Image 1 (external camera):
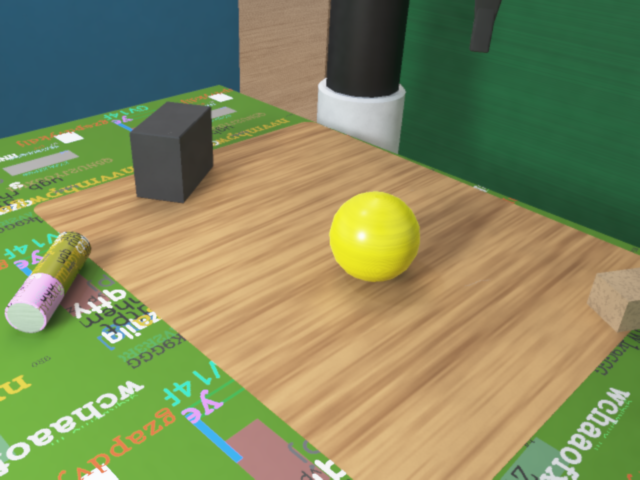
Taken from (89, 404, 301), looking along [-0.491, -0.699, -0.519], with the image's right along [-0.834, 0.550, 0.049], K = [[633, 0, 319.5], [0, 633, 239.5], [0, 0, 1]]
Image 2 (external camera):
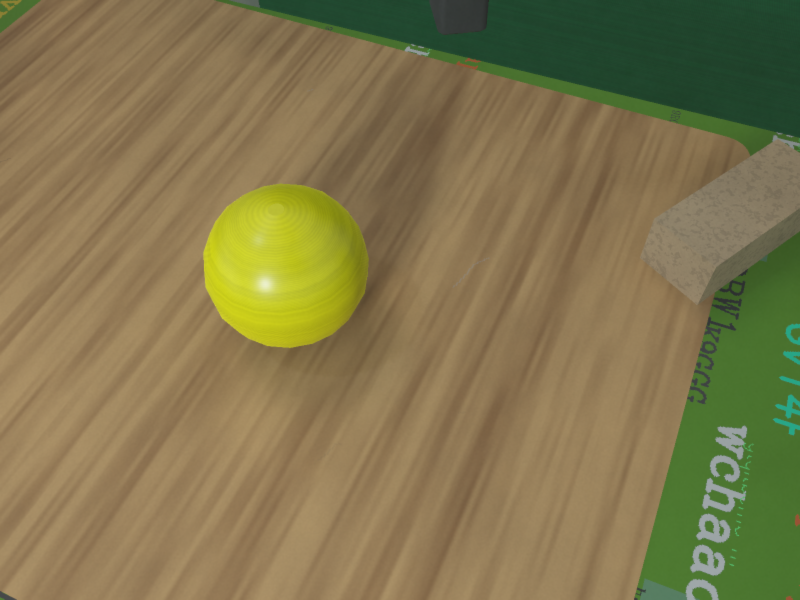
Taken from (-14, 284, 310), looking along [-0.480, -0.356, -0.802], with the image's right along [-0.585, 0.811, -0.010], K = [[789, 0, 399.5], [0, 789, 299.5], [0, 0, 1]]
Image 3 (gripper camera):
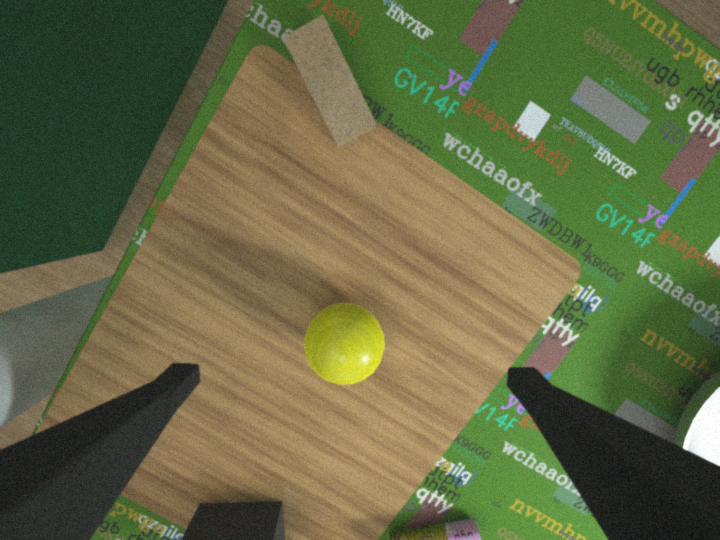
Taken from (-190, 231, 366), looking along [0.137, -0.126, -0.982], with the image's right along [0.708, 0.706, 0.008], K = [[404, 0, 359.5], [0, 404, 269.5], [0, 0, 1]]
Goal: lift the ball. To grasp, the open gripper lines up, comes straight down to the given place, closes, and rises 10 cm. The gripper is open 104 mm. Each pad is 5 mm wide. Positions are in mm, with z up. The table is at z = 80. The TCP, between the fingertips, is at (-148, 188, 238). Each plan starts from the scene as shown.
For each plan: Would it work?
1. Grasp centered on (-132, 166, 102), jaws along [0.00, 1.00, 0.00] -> Yes
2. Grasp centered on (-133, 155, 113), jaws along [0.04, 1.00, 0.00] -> Yes
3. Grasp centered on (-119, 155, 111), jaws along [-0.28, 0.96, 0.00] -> Yes
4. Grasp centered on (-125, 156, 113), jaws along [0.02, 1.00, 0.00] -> Yes
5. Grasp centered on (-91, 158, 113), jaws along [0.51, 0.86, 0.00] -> No
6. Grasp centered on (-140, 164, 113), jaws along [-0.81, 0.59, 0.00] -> Yes
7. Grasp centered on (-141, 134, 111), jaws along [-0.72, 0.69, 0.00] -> No
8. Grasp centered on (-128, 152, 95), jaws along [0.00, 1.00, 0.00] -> Yes
